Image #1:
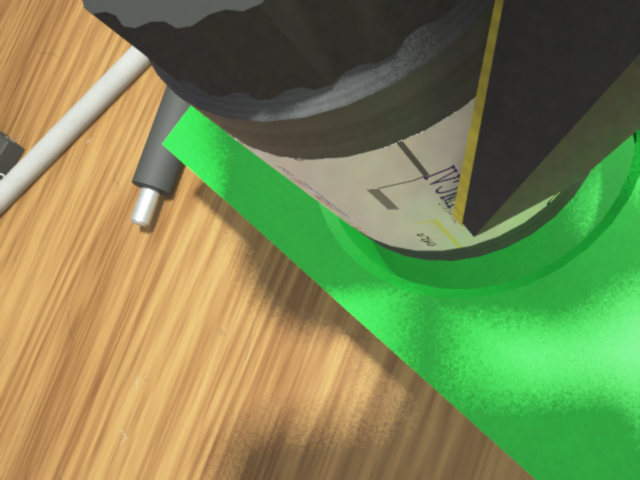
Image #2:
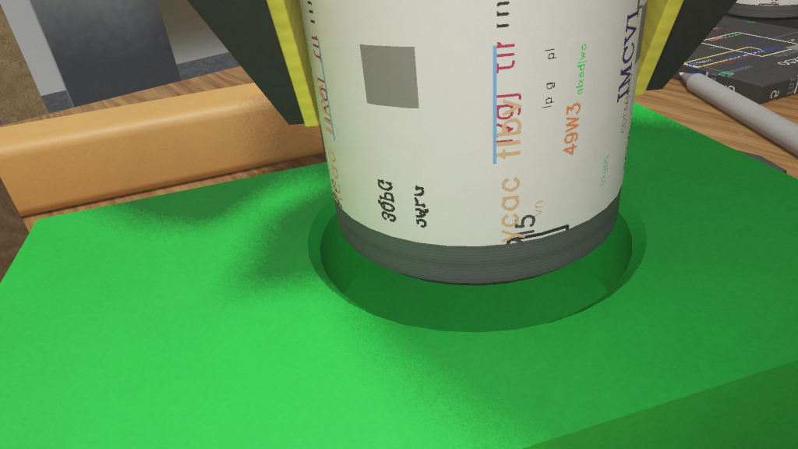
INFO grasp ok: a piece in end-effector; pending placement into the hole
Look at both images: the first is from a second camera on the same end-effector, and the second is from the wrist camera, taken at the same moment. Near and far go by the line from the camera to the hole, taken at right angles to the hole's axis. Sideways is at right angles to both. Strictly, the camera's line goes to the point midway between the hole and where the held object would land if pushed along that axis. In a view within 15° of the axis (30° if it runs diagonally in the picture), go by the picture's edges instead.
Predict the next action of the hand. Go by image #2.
It's lined up and straight, so push it straight in.
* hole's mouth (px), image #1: (462, 134)
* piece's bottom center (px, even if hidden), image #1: (454, 129)
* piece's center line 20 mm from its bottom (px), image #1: (421, 74)
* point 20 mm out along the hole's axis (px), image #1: (430, 80)
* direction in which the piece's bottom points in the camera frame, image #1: [0.45, 0.28, 0.85]
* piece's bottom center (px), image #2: (472, 208)
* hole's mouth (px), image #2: (469, 219)
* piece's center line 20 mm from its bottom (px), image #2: (470, 106)
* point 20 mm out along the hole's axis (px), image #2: (467, 118)
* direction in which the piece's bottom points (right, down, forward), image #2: [0.09, 0.85, 0.52]
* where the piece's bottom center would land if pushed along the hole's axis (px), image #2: (472, 217)
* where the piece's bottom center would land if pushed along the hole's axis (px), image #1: (457, 134)
